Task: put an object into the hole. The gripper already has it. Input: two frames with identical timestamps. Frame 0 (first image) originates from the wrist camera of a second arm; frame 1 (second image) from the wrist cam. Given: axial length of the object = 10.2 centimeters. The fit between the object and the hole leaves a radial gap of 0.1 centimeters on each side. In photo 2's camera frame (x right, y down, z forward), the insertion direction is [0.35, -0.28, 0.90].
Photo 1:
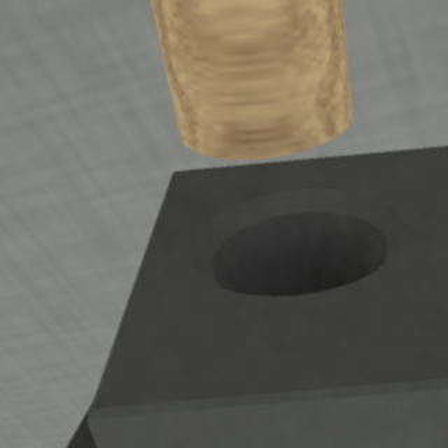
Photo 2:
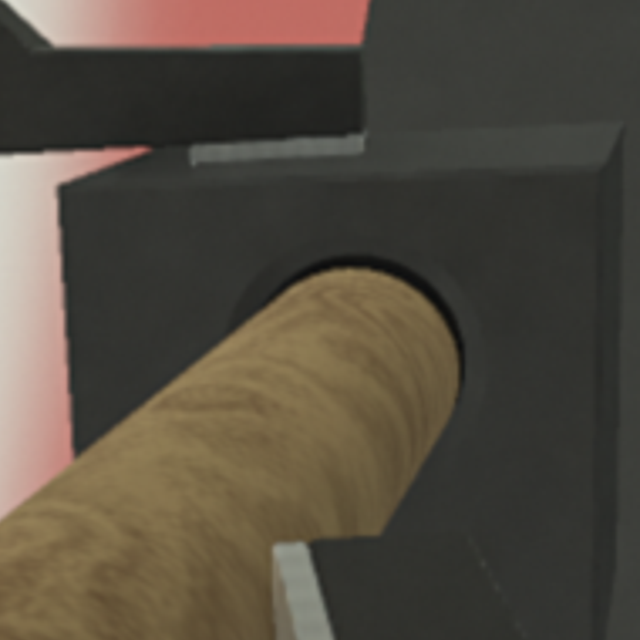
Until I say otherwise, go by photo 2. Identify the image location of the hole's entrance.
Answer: (351, 366)

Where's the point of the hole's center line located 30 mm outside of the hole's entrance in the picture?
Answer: (284, 446)

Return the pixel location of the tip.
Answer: (351, 374)

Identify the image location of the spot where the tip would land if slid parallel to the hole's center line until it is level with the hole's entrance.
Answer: (373, 346)

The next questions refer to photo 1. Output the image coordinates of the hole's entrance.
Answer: (297, 236)

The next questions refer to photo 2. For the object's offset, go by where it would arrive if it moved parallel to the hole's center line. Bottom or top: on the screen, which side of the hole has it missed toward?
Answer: top

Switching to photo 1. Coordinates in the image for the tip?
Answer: (266, 123)

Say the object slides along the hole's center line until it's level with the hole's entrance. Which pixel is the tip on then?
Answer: (282, 229)

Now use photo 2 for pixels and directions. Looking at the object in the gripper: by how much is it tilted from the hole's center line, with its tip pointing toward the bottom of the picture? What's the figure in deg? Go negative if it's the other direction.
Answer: -0.1

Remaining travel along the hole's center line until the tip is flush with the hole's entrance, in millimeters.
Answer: 12 mm
